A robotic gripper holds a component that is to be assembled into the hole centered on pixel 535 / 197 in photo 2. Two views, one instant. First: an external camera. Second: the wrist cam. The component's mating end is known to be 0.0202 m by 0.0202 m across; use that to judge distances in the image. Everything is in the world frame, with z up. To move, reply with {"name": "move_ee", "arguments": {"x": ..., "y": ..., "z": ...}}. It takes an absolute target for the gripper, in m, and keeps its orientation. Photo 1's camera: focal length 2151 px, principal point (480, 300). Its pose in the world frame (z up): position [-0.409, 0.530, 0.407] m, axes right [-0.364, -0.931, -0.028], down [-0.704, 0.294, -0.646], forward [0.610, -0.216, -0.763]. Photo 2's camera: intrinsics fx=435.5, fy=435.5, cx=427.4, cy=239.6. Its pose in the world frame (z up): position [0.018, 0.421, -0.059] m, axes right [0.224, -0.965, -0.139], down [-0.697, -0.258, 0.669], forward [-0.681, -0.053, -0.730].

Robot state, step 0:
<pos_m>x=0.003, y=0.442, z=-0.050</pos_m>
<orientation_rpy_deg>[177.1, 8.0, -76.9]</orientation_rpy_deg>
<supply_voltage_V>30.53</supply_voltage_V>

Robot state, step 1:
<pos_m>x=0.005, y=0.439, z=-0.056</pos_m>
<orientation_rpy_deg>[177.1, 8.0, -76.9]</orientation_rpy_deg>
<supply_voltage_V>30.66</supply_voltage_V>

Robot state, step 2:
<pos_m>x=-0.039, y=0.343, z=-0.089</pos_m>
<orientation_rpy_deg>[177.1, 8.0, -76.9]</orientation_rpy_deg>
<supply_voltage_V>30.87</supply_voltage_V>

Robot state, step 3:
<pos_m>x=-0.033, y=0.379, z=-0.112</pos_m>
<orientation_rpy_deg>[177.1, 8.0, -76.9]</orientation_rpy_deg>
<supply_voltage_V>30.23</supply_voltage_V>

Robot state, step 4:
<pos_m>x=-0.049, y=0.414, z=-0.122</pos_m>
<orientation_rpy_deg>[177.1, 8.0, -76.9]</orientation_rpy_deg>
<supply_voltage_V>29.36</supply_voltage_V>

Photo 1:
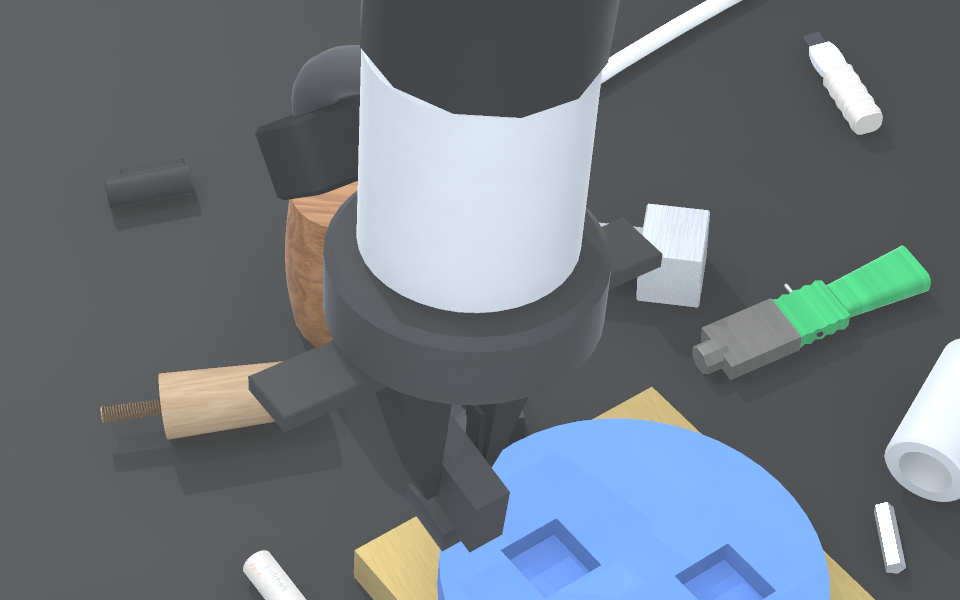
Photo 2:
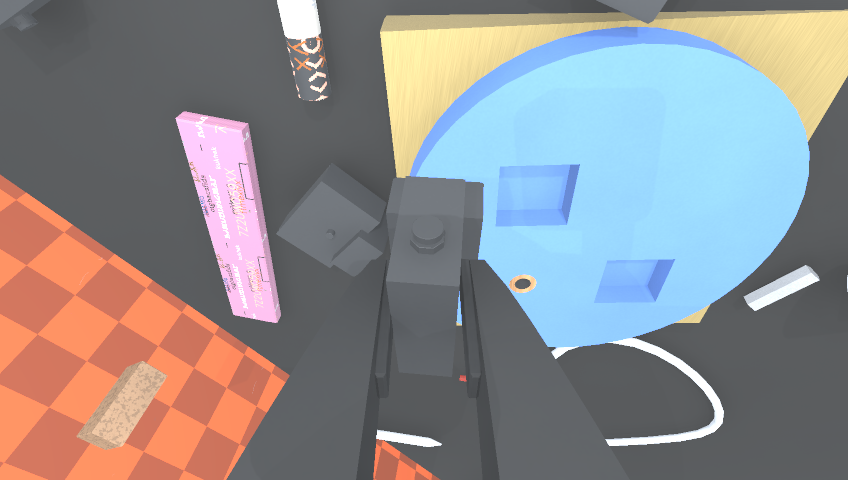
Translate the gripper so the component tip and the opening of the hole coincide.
{"name": "move_ee", "arguments": {"x": -0.058, "y": 0.384, "z": -0.151}}

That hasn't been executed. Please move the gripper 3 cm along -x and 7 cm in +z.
{"name": "move_ee", "arguments": {"x": -0.079, "y": 0.414, "z": -0.052}}
